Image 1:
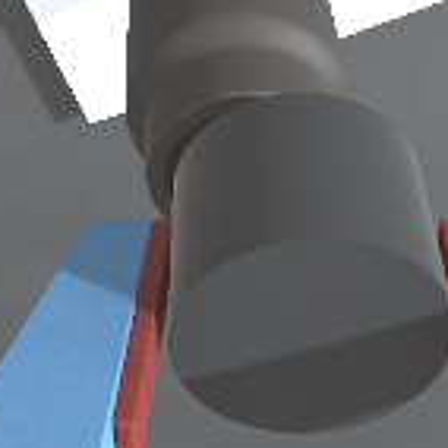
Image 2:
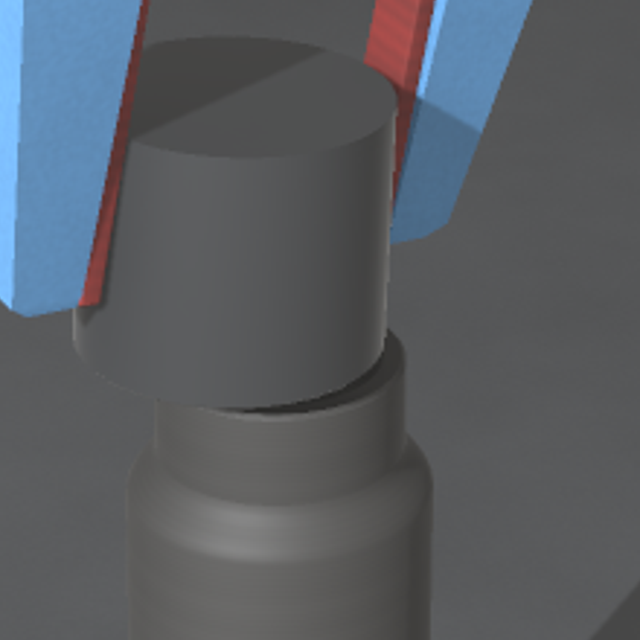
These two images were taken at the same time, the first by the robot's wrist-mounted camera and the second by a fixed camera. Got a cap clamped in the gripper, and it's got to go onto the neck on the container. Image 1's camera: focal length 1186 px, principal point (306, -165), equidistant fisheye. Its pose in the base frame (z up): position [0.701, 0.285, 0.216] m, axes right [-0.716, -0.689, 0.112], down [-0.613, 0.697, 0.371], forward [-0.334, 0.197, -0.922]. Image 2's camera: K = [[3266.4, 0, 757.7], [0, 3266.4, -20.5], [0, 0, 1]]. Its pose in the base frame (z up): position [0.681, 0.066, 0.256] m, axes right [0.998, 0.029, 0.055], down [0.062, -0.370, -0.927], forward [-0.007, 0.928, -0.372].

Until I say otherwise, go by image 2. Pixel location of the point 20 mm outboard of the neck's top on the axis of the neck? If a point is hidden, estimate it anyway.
(281, 168)

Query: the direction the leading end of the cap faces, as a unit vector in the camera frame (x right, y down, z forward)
[-0.09, 0.94, 0.34]

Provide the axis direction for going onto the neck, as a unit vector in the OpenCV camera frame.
[-0.06, 0.93, 0.37]

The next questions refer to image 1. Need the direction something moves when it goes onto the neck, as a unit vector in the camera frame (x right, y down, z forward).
[-0.11, -0.37, 0.92]

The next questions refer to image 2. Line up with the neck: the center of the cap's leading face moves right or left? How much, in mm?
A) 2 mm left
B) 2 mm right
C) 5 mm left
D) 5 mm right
D

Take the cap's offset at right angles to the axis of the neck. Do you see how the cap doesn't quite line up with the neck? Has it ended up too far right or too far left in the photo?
It's ended up too far left.

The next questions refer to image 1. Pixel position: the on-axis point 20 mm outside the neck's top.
(260, 288)

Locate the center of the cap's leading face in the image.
(297, 192)

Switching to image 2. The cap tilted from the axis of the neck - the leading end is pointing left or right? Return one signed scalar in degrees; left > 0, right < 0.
2

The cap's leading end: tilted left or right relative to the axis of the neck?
Left

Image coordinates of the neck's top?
(280, 354)

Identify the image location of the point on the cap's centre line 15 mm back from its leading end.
(234, 194)

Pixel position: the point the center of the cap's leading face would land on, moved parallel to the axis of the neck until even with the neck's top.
(230, 370)

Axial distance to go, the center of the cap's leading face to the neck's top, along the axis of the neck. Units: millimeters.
4 mm

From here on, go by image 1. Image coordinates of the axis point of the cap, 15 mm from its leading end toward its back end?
(306, 277)

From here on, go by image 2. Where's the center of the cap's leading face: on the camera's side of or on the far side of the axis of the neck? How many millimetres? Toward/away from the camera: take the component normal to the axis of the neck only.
3 mm to the camera's side

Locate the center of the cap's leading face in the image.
(229, 337)

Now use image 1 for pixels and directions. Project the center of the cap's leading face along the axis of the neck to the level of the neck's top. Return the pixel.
(294, 173)

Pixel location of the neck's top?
(246, 175)
